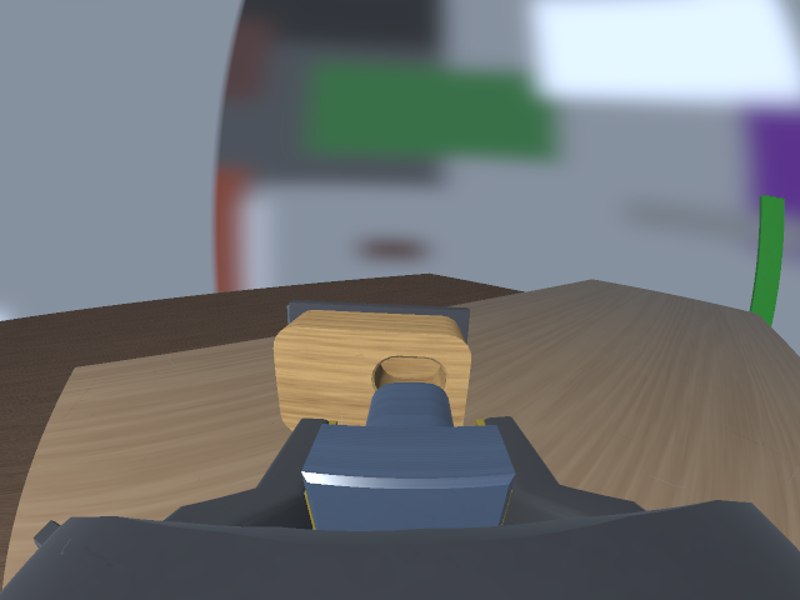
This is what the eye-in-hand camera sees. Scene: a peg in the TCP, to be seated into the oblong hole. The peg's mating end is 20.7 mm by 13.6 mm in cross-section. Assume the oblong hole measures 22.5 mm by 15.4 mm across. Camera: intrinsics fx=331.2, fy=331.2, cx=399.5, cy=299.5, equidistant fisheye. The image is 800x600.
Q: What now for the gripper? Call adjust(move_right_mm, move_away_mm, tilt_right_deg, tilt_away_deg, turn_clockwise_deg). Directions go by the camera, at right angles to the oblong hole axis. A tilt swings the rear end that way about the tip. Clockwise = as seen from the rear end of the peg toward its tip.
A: adjust(-0.2, 1.0, 0, -1, 2)
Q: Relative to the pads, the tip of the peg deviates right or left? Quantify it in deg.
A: 1.7° right
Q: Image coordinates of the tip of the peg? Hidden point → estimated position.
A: [410, 403]
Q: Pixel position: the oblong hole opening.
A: [410, 381]
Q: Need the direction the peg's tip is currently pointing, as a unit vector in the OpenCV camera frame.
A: [0.03, -0.23, 0.97]
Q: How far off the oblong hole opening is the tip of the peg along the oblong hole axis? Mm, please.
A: 15.1 mm
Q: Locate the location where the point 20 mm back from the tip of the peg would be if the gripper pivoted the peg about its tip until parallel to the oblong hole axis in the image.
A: [408, 448]
